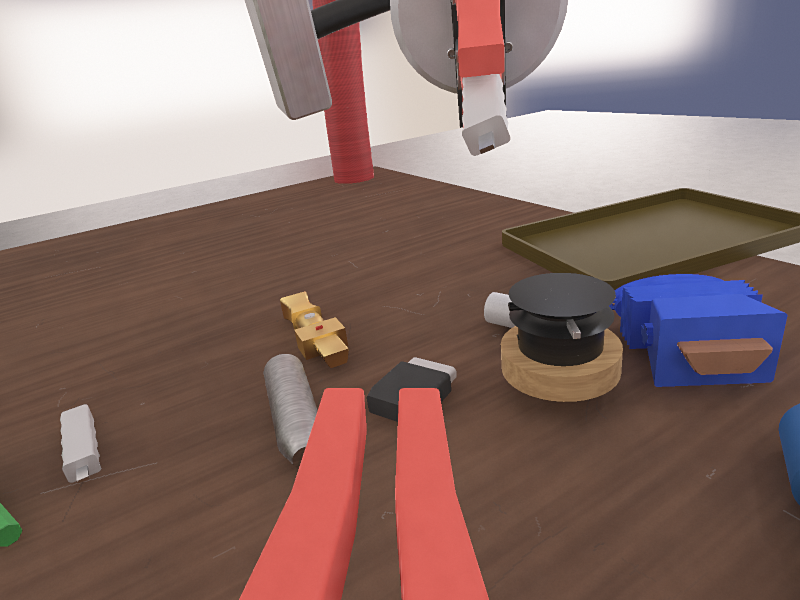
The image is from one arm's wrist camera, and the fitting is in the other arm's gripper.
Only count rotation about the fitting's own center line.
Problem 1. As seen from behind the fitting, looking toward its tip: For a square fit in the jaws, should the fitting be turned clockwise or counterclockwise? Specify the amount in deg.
Counterclockwise, 19°
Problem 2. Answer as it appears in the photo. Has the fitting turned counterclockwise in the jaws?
Yes
